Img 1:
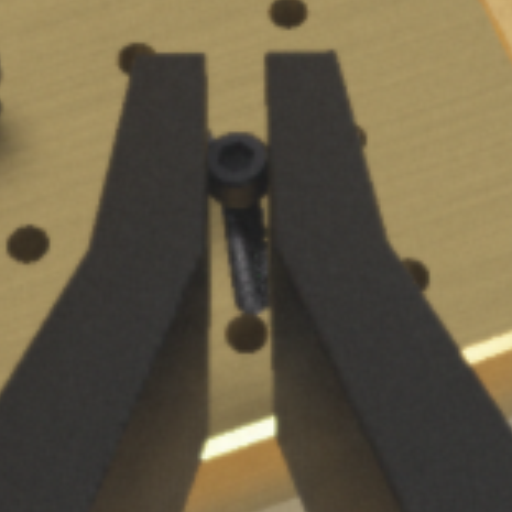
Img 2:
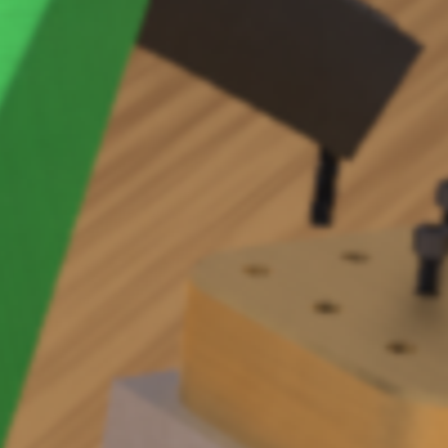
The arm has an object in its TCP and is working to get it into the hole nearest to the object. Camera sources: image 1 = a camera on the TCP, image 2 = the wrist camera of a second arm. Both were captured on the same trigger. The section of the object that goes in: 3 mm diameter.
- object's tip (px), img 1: [253, 299]
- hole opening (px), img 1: [246, 333]
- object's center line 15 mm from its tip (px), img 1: [240, 190]
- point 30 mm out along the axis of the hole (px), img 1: [238, 138]
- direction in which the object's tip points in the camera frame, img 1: [0.02, 0.62, 0.78]
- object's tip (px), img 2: [319, 225]
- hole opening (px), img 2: [326, 308]
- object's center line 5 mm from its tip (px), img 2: [326, 181]
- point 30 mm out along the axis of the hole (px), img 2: [352, 45]
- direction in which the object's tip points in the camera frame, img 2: [-0.16, 0.98, 0.15]
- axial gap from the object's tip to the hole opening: 9.8 mm
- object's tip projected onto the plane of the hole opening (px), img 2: [311, 310]
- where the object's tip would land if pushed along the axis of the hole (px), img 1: [255, 355]
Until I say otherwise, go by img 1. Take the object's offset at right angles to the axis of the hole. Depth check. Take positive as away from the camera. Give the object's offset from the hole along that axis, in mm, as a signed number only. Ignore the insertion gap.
-2.0
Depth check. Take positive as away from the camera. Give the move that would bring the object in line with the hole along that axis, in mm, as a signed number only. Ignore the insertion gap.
+2.0
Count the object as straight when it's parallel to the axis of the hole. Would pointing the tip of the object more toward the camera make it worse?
Yes
